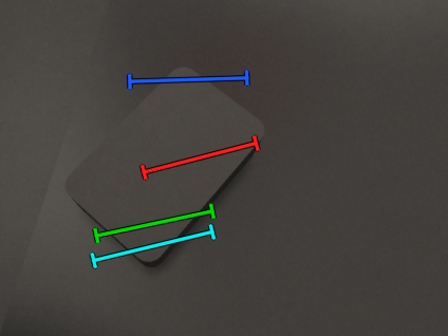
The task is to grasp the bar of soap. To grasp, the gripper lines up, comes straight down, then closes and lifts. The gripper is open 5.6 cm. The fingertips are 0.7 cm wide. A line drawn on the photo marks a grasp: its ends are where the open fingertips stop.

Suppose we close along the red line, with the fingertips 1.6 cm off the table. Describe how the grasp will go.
A finger hits the bar of soap on the way in.
